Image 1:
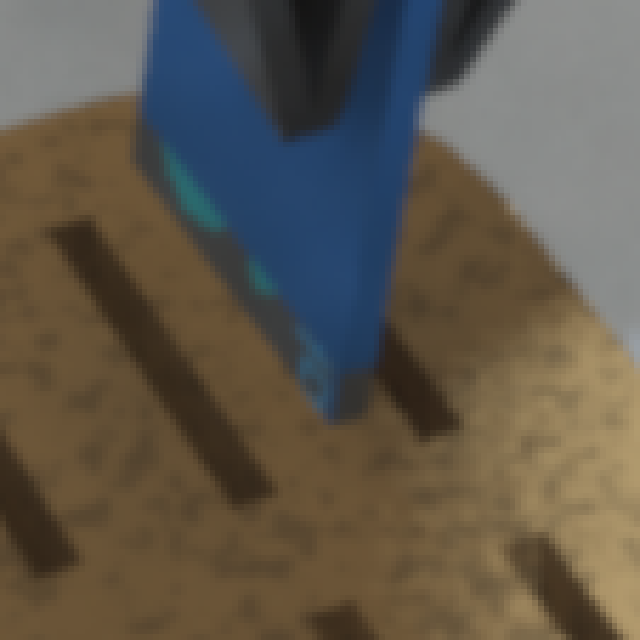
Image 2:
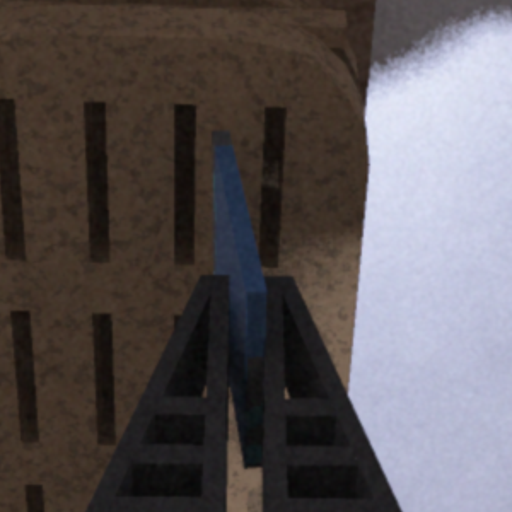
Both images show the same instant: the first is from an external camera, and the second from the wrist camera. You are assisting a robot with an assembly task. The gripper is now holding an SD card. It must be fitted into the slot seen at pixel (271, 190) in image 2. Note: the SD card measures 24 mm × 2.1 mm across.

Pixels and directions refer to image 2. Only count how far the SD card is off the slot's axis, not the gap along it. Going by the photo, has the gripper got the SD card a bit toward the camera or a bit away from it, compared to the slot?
A bit away from the camera, 1 mm.

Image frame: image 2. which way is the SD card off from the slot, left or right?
left

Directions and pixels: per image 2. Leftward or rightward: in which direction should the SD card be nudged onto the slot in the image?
Rightward

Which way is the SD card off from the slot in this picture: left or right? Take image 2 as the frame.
left

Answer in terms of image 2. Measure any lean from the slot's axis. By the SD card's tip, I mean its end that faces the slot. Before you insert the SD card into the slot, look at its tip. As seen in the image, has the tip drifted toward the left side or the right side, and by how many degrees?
The left side, 8 degrees

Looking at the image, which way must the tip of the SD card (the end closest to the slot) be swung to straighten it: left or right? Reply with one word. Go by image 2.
right

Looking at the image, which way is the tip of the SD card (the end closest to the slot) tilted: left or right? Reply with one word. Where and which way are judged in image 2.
left
